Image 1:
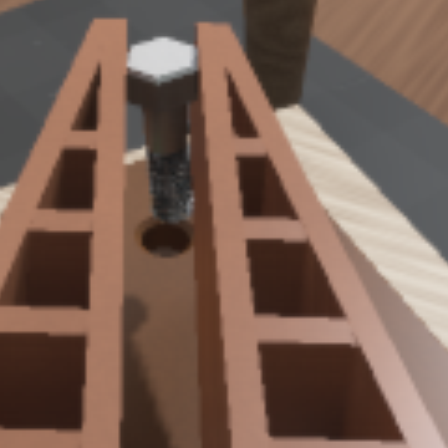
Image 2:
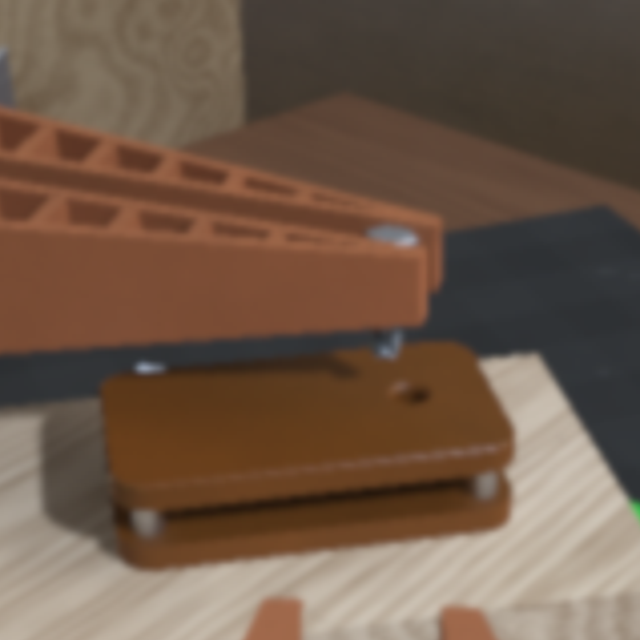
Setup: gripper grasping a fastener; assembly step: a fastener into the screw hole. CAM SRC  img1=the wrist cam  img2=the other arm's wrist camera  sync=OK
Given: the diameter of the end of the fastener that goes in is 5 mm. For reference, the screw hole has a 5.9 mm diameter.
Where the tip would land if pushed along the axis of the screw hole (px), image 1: (171, 260)

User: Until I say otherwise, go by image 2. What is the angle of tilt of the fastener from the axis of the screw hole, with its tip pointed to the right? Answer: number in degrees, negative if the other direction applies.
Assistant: -3

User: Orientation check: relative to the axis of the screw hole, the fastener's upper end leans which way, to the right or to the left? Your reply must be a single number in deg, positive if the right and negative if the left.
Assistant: 3
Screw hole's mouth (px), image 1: (165, 235)
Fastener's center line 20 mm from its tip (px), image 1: (160, 63)
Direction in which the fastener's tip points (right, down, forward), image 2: [-0.05, 0.88, 0.48]
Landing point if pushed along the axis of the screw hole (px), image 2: (384, 391)

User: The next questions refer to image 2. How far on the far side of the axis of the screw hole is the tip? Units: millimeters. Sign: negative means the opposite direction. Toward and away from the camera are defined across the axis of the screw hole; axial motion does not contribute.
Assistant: 0.4

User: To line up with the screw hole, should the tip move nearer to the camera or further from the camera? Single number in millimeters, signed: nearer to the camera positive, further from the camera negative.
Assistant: 0.4

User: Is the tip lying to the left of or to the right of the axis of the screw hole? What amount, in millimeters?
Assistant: Left, 4.4 mm

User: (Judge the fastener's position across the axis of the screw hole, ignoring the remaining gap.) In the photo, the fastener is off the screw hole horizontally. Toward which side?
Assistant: The left side
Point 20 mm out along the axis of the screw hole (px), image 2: (411, 286)
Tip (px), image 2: (384, 352)
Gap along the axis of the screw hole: 7.6 mm
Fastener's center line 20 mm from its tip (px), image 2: (391, 239)
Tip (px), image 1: (172, 210)

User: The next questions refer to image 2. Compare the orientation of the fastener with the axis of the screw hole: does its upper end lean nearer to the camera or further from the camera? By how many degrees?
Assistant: Further, 5°

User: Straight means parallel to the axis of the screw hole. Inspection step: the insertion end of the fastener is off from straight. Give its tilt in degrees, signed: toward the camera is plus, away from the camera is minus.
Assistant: 5°
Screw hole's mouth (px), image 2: (409, 392)

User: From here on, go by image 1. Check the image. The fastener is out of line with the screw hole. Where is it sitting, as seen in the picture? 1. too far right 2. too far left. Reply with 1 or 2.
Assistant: 1

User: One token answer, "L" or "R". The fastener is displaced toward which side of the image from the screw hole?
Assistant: R

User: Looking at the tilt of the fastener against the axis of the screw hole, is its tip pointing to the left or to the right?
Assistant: Right
